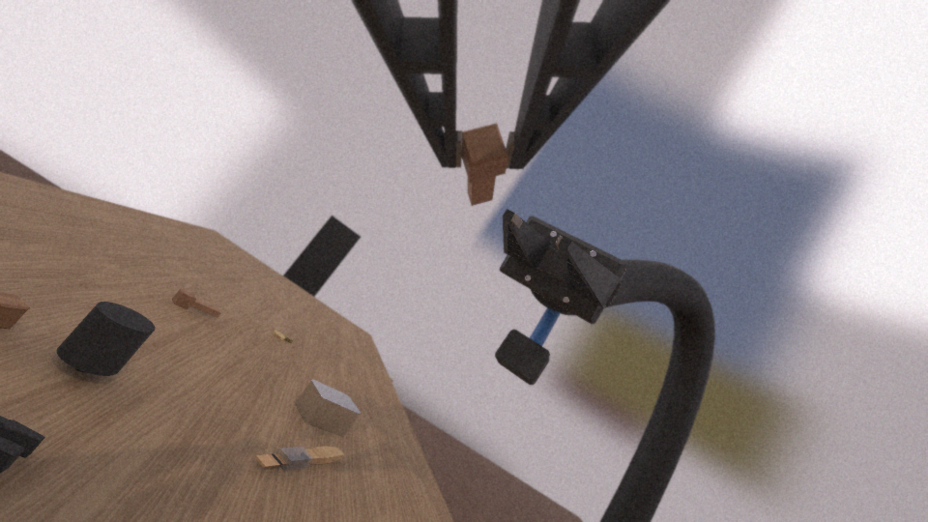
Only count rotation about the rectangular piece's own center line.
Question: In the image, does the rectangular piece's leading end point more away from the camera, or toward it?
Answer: away
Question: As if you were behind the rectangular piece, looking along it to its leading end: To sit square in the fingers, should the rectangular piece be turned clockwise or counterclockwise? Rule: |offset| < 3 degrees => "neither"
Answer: clockwise
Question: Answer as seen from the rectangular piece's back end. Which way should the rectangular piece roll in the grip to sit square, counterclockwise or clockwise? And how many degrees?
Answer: clockwise, 16.3 degrees
